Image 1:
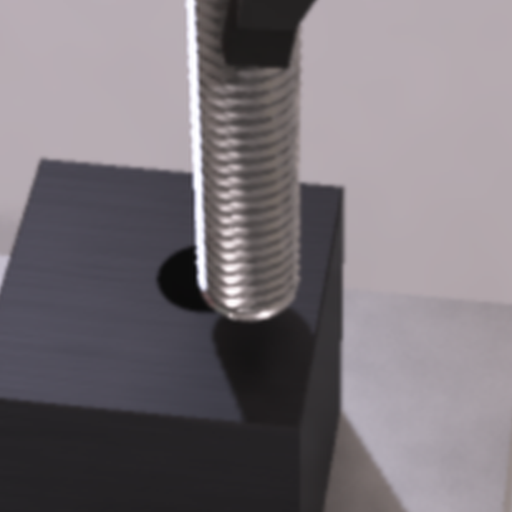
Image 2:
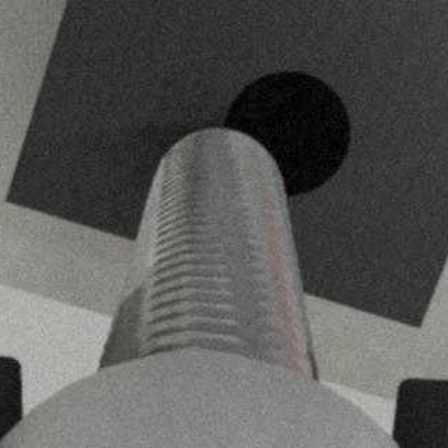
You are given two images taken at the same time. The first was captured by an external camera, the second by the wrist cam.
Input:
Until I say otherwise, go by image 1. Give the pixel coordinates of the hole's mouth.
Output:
(206, 278)
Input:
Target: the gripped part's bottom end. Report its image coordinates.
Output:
(249, 286)
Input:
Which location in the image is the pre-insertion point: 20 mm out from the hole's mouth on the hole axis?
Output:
(203, 202)
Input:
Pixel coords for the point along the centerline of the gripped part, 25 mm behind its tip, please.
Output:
(247, 195)
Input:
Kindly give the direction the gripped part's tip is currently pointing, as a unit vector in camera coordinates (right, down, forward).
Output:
[-0.03, 0.56, 0.83]
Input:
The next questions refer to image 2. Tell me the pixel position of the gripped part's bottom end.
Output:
(217, 188)
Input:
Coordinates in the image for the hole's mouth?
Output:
(286, 134)
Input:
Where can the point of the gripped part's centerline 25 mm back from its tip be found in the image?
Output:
(215, 238)
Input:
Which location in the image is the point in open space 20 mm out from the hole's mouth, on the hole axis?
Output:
(304, 164)
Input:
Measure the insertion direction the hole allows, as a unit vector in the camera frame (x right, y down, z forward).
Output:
[-0.03, -0.19, 0.98]
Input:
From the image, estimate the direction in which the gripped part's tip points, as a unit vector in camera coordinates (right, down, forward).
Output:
[0.03, -0.19, 0.98]
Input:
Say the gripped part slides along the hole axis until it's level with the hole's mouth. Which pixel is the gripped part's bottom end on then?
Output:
(215, 177)
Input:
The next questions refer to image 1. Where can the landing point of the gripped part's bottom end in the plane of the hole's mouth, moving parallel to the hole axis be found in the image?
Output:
(249, 312)
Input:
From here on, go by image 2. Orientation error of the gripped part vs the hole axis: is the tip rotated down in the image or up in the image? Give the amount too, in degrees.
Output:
0°
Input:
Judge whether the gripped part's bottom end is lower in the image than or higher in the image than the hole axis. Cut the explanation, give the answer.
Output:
lower
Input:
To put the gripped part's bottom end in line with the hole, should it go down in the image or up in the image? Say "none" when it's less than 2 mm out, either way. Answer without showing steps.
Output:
up
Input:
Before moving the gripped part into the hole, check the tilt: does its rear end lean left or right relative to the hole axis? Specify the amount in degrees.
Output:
4° left
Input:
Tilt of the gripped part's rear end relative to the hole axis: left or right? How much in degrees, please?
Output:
4° left
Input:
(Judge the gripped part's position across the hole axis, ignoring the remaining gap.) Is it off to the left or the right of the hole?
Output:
left
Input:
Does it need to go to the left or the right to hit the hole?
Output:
right
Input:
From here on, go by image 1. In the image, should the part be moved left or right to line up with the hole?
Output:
Left
